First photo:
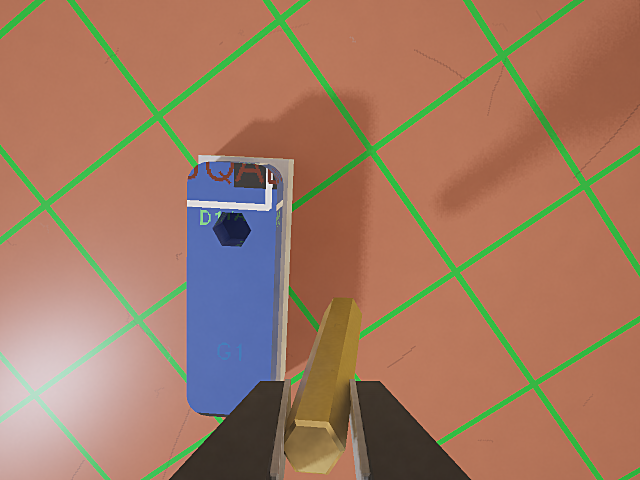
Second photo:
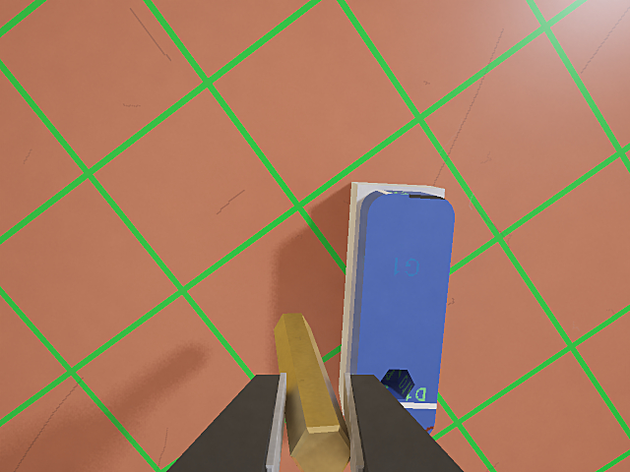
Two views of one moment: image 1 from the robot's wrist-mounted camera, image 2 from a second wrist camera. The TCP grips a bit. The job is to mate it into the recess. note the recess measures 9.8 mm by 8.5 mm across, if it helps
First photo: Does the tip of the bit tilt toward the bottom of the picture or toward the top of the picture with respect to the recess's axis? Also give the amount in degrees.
up, 1°

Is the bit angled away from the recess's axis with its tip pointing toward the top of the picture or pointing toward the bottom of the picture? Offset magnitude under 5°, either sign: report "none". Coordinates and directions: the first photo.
none

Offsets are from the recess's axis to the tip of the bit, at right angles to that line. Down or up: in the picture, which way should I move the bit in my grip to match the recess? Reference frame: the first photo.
up

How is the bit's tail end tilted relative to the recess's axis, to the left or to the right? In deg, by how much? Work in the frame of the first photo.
left, 6°

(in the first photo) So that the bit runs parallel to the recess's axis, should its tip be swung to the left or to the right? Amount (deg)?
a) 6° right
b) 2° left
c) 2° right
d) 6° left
d

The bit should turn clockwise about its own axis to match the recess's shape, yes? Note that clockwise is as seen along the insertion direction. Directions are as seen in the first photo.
yes

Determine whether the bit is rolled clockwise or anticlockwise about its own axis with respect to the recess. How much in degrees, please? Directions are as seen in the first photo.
anticlockwise, 3°
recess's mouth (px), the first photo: (231, 229)
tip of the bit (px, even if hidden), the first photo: (343, 312)
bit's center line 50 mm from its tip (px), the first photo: (314, 435)
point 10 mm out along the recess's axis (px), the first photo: (222, 236)
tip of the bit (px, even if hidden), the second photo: (292, 328)
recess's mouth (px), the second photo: (396, 384)
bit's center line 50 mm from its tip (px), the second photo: (320, 442)
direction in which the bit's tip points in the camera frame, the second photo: [-0.13, -0.13, 0.98]
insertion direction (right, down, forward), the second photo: [-0.03, -0.16, 0.99]
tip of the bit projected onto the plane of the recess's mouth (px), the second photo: (292, 318)
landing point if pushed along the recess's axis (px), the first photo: (343, 303)
